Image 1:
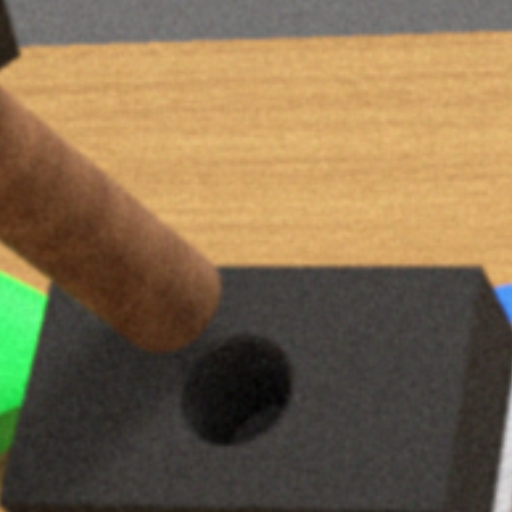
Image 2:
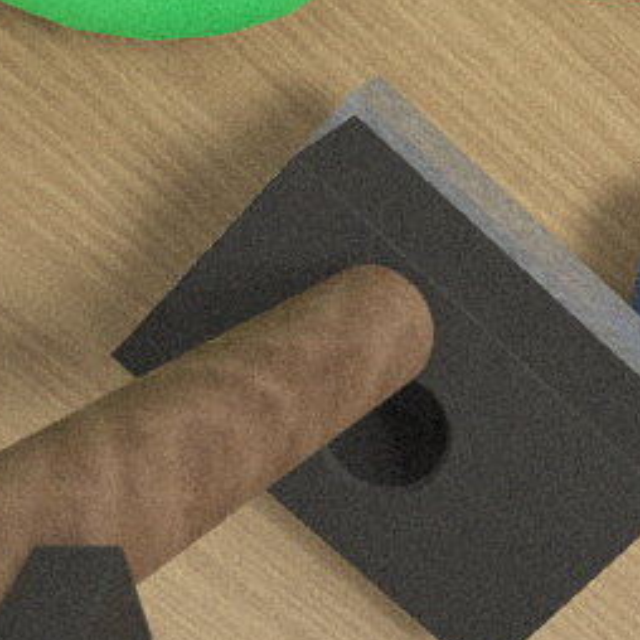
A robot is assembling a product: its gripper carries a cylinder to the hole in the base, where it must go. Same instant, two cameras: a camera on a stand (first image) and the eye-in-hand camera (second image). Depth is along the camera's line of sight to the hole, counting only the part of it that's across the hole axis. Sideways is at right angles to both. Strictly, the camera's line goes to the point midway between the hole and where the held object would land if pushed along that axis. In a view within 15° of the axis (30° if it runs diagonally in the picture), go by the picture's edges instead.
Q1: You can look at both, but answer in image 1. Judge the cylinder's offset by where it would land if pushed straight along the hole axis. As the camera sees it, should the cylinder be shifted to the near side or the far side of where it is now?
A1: the near side
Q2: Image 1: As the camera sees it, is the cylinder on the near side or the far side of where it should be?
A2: the far side
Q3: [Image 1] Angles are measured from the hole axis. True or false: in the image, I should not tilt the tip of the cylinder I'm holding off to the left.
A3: False
